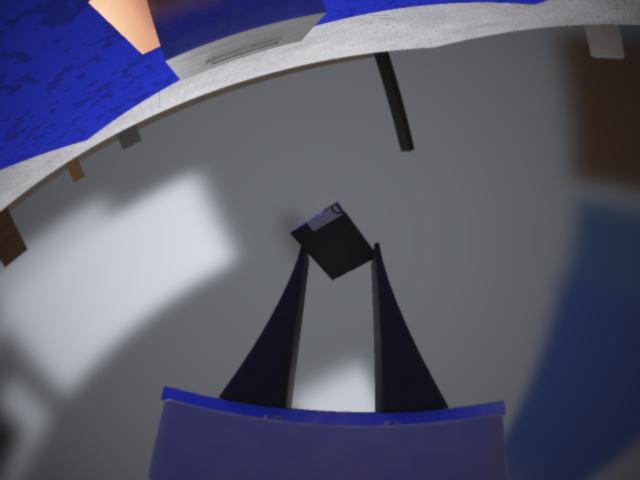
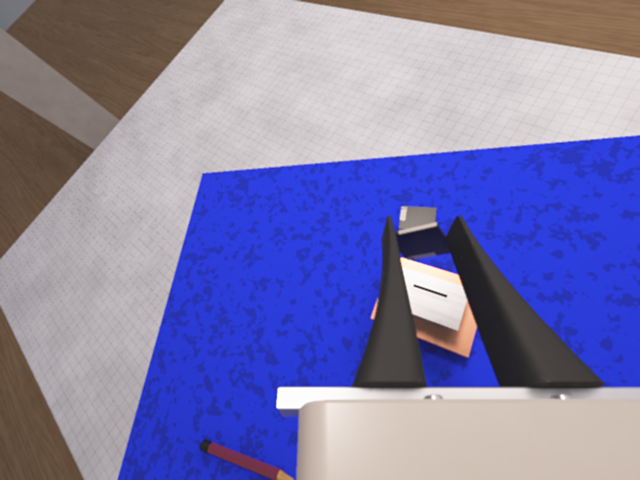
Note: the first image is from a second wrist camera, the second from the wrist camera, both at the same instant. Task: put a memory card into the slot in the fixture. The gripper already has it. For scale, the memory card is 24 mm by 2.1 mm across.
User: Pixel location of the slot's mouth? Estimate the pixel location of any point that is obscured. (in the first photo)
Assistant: (245, 52)
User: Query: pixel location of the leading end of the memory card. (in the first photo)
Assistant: (313, 217)
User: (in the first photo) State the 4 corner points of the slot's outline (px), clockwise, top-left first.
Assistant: (211, 63), (278, 41), (277, 43), (211, 64)
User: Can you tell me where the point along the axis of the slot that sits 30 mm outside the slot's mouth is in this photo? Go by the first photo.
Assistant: (272, 128)
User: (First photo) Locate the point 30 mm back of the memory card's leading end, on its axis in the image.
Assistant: (352, 265)
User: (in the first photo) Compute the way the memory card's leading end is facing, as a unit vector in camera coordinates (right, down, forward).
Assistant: [-0.58, -0.69, -0.44]
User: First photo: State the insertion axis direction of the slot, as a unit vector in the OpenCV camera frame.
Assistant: [-0.30, -0.85, -0.43]
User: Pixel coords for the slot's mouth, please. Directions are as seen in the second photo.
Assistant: (429, 290)
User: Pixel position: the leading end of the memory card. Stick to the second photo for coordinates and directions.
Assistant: (430, 255)
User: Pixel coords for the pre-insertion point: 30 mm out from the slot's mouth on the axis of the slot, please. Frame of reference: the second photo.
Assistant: (431, 281)
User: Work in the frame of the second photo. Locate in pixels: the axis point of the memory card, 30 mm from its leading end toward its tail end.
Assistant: (411, 231)
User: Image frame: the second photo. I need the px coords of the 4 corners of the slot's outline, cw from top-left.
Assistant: (413, 283), (448, 294), (446, 298), (412, 286)
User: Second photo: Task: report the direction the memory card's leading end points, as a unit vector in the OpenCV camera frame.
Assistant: [0.57, 0.39, 0.72]
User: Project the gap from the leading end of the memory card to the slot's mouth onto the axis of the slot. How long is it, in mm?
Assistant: 68.9 mm
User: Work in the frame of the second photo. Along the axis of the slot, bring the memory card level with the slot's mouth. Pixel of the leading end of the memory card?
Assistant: (426, 282)
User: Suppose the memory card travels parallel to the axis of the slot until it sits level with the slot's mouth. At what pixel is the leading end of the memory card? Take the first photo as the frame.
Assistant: (254, 52)
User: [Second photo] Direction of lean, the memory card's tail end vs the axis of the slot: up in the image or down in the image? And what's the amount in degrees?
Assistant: up, 6°
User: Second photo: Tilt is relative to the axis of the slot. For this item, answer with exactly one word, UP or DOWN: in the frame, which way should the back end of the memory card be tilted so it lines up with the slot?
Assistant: DOWN
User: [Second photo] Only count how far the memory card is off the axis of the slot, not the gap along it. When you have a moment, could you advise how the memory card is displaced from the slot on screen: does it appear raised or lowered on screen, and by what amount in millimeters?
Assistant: Raised, 6.1 mm
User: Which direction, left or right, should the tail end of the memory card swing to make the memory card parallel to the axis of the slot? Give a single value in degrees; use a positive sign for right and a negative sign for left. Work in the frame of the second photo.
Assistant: +17
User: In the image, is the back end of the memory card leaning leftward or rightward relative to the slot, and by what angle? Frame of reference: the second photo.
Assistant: Leftward, 17°
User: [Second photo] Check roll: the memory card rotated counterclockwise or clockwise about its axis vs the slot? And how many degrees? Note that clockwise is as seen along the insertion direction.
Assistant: counterclockwise, 23°
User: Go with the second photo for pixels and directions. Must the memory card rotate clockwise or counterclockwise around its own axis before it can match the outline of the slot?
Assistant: clockwise
